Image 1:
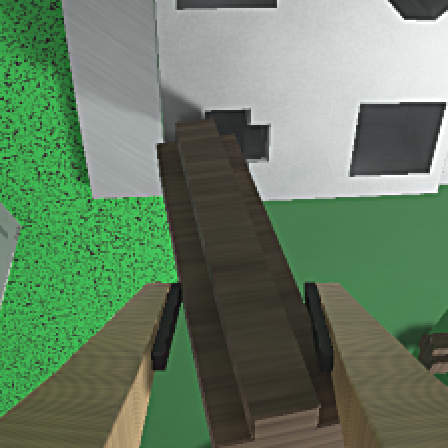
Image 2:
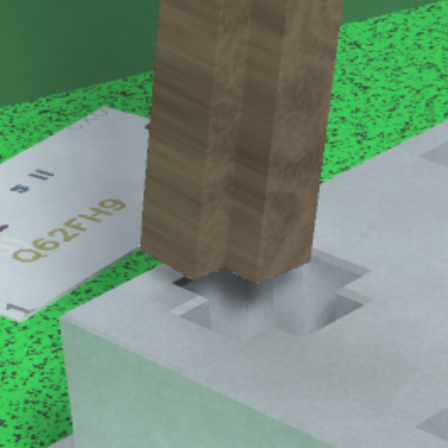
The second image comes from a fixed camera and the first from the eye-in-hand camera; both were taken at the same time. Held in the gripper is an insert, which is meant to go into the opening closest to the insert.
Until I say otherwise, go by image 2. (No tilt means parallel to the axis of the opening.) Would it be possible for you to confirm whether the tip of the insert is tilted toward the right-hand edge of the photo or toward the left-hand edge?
It is tilted toward the left-hand edge.
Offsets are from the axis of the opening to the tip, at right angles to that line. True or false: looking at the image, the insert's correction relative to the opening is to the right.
True
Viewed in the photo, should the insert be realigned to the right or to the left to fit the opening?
Right
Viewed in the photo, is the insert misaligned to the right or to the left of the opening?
Left
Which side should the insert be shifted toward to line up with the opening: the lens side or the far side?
the lens side
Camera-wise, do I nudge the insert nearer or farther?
nearer
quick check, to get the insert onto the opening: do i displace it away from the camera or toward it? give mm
toward the camera, 7 mm
